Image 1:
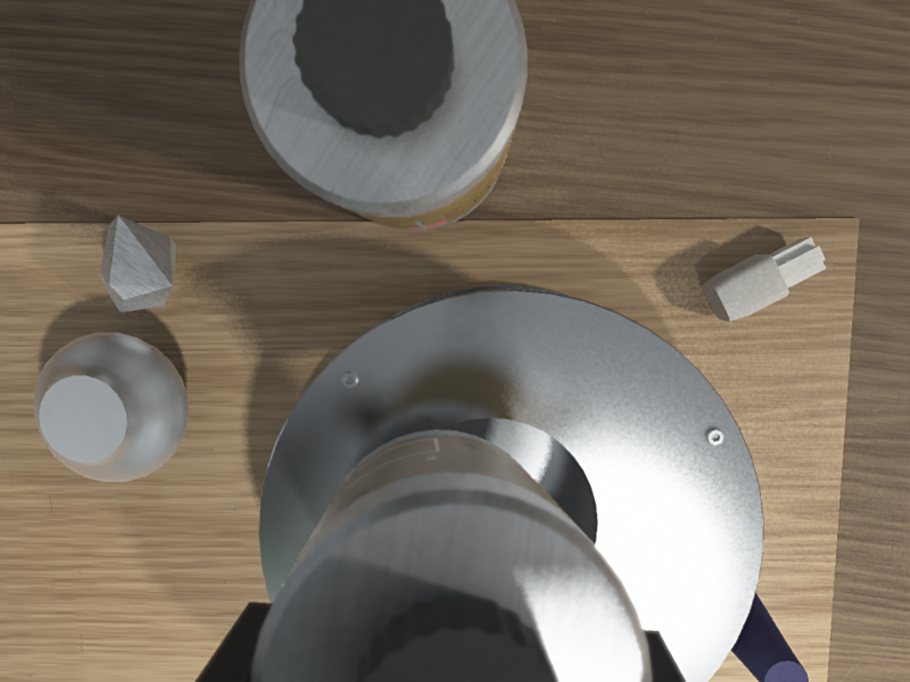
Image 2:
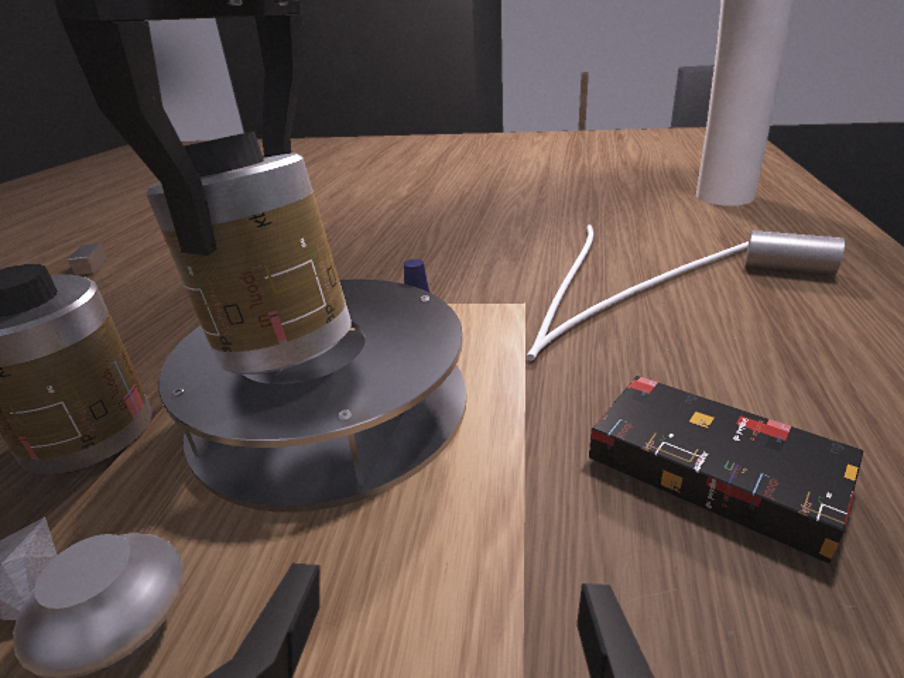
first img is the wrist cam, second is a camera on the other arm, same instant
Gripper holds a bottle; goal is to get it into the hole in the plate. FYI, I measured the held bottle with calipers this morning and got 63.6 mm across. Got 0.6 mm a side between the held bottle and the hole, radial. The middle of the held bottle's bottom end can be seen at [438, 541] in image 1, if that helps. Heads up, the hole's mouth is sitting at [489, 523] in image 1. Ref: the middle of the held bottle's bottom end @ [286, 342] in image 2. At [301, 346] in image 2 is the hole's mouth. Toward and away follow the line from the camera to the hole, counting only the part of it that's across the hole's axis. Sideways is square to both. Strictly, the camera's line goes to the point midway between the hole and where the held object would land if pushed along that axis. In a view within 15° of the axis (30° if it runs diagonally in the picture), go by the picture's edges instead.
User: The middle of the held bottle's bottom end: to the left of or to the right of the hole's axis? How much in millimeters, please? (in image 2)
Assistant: 6.4 mm left
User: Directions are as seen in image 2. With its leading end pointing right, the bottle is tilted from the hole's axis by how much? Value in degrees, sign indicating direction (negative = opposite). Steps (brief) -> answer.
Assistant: Leading end at [286, 342]
50 mm back along its center line: [250, 241]
If it were straight, that would be at [261, 243]
The difference has a component of 9.6 px left
At about 2.42 px/mm, that's 9.6 / 2.42 = 4.0 mm
Its back end leans asin(4.0 / 50) = 5° that way, so its leading end points right
Final answer: 5
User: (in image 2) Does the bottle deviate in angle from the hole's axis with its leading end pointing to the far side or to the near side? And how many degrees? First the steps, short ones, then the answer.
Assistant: If it were straight, the bottle would be seen about 61° from end-on
It's seen about 70° from end-on
Its back end leans 70 - 61 = 9° to the far side, so its leading end points to the near side
Final answer: 9° to the near side
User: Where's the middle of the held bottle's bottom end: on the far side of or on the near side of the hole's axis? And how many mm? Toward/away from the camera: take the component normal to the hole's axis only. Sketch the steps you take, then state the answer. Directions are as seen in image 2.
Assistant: Image 2: leading end at [286, 342], hole at [301, 346]
Image 1: leading end at [438, 541], hole at [489, 523]
Let g be the gap along the axis, d the offset away from image 2's camera, and s the offset to the right in image 2
s ≈ -6.4 mm
In image 2 it looks 3.5 mm out along the axis: 0.87 g + 0.49 d + 0.01 s = 3.5
In image 1 it looks -14.8 mm across the axis (right is positive): 0.91 d + 0.41 s = -14.8
Solving: g = 11.6 mm, d = -13.4 mm
Final answer: 13.4 mm to the near side
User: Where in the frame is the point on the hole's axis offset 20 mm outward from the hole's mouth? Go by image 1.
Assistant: [491, 554]
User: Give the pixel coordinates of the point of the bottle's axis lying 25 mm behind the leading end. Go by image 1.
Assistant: [441, 572]
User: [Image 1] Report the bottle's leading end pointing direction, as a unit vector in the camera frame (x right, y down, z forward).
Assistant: [-0.06, 0.02, 1.00]
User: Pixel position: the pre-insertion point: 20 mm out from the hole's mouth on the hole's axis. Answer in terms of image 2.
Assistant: [293, 312]
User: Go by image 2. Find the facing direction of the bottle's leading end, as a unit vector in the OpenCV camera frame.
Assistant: [0.19, 0.89, 0.41]
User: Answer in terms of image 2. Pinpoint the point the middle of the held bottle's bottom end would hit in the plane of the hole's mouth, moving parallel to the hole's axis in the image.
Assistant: [292, 362]
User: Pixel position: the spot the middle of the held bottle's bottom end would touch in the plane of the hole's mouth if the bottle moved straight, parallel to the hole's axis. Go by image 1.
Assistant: [440, 525]
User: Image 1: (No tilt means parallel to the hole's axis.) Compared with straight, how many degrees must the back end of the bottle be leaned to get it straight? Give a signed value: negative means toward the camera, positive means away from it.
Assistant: +8°
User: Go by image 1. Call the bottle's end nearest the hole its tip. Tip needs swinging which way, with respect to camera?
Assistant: Toward the camera.
